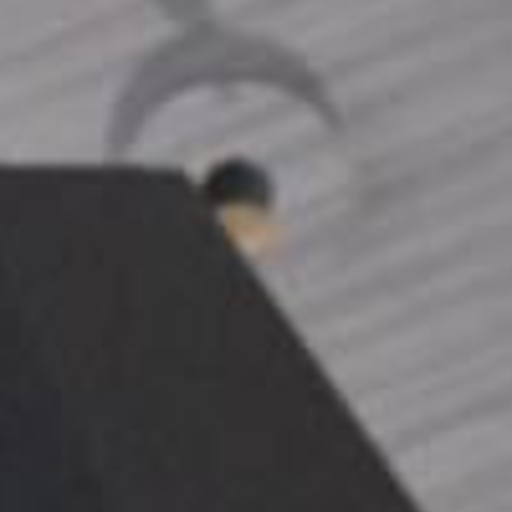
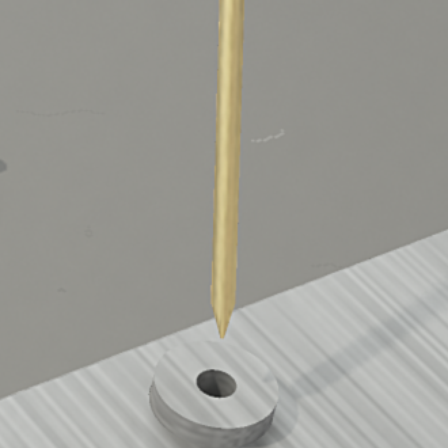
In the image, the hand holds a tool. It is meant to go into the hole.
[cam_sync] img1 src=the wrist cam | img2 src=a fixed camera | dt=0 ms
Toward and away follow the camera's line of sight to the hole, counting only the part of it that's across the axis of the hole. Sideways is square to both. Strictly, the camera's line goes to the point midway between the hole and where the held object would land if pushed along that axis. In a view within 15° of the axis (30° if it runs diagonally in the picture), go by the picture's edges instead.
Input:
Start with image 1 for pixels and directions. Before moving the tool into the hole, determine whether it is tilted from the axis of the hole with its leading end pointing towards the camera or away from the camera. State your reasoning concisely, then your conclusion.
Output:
Leading end at (266, 218)
10 mm back along its center line: (208, 239)
If it were straight, that would be at (327, 247)
The difference has a component of 97.9 px towards the camera
At about 18.95 px/mm, that's 97.9 / 18.95 = 5.2 mm
Its rear end leans asin(5.2 / 10) = 31° that way, so its leading end points away from the camera
Answer: away
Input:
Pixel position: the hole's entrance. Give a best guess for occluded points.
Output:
(236, 193)
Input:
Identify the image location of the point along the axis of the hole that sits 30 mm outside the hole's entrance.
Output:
(429, 283)
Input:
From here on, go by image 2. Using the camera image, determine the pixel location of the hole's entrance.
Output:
(216, 383)
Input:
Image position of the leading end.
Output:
(222, 338)
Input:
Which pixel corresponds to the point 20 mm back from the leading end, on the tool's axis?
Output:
(227, 148)
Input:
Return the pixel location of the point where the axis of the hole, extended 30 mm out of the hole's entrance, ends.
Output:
(271, 165)
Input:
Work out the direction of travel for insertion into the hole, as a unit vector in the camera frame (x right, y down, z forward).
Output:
[-0.06, 0.71, 0.70]
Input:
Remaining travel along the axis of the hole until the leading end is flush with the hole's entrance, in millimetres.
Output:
6.4 mm
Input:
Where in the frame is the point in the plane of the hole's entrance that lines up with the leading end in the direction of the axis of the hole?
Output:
(211, 381)
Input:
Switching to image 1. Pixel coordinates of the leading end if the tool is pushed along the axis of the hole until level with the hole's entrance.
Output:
(231, 202)
